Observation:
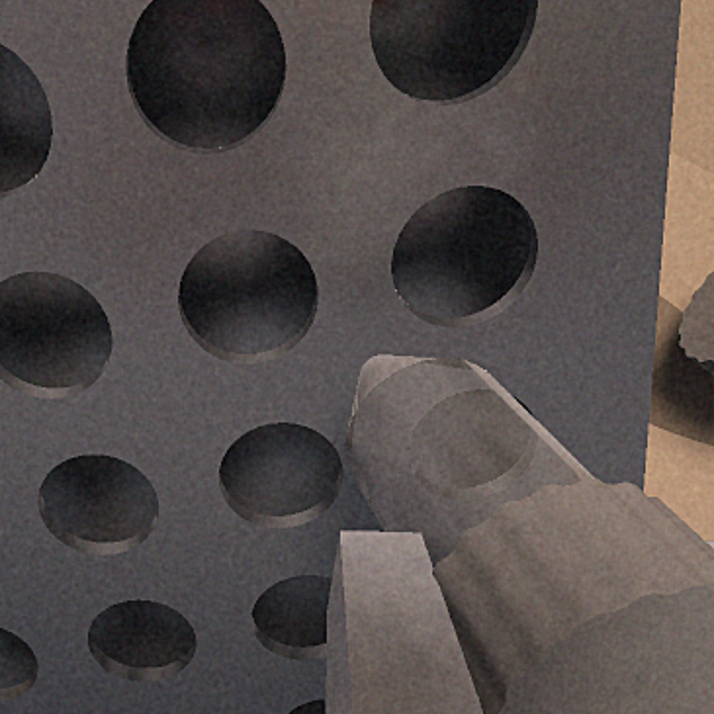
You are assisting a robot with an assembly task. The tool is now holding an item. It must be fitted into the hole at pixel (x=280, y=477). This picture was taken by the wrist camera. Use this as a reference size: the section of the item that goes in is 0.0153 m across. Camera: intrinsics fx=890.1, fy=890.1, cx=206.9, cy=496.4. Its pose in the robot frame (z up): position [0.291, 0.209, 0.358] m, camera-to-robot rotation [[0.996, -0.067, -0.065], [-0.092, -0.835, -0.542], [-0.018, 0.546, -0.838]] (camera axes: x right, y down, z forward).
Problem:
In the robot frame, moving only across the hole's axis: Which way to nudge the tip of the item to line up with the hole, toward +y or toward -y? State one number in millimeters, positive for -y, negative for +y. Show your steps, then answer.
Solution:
Move to the right ≈ -13.1 mm, along [0.99, 0.14, 0.00]
Move further from the camera ≈ 18.6 mm, along [0.14, -0.99, 0.00]
y: -13.1 × 0.14 + 18.6 × -0.99 = -20.2 mm
Final answer: 20.2
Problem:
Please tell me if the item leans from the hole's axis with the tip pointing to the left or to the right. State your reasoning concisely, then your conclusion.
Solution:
Tip at (378, 372)
30 mm back along its center line: (505, 539)
If it were straight, that would be at (434, 542)
The difference has a component of 72.2 px to the right
At about 13.63 px/mm, that's 72.2 / 13.63 = 5.3 mm
Its back end leans asin(5.3 / 30) = 10° that way, so its tip points to the left
Final answer: Left
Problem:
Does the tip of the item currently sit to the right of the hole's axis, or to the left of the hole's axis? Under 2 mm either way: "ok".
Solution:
Right
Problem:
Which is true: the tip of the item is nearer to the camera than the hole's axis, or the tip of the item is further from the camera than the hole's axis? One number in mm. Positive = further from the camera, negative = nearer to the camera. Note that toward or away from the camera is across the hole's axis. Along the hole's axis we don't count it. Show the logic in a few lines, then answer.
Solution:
Tip at (378, 372), hole at (280, 477)
Gap along the axis ≈ 13.2 mm
Pushed straight in, it lands at (361, 323)
Its miss has a component of 134.5 px nearer to the camera
Scale that way ≈ 7.24 px/mm
Offset = 134.5 / 7.24 = 18.6 mm
Final answer: -18.6
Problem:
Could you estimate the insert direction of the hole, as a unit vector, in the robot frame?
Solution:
[0.00, 0.00, -1.00]
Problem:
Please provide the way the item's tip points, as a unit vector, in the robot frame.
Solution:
[-0.18, 0.02, -0.98]
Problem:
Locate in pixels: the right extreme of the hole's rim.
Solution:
(342, 465)
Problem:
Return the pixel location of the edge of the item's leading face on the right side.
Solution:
(395, 367)
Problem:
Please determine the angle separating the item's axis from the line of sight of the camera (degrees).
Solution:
32
